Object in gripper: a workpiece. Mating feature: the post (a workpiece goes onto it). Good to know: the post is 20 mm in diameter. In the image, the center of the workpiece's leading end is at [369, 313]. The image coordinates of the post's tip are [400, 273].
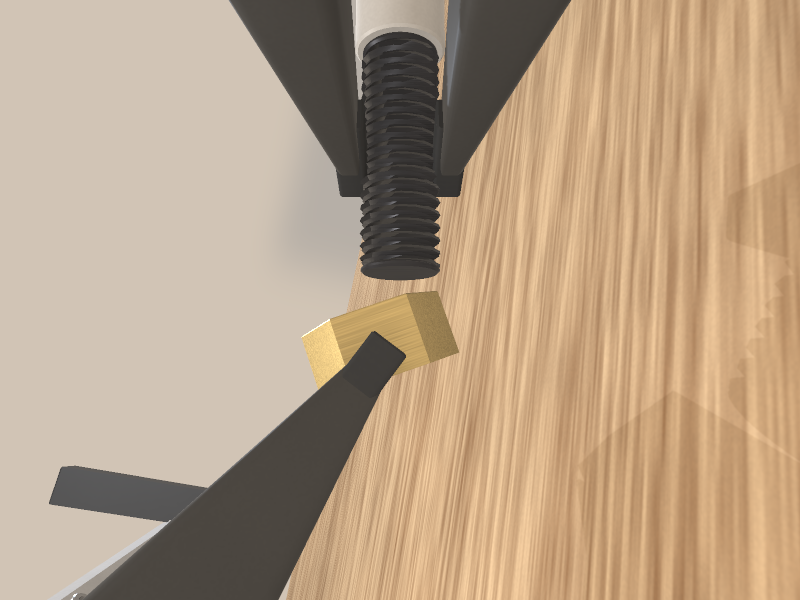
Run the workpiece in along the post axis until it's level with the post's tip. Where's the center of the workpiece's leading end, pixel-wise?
[370, 281]
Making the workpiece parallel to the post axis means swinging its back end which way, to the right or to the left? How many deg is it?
Left, 19°
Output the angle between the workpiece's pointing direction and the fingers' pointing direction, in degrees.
56°
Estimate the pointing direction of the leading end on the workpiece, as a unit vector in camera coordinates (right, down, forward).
[-0.33, -0.94, 0.12]
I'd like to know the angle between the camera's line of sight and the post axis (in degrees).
79°
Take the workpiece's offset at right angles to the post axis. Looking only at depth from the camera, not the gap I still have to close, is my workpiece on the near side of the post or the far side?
It's on the far side.
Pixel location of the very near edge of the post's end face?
[401, 265]
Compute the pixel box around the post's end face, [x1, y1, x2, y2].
[362, 265, 437, 280]
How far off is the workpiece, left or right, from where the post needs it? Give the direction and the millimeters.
8 mm left
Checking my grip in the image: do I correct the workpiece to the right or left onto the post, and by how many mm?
Right, 8 mm
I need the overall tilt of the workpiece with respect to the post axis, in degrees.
19°
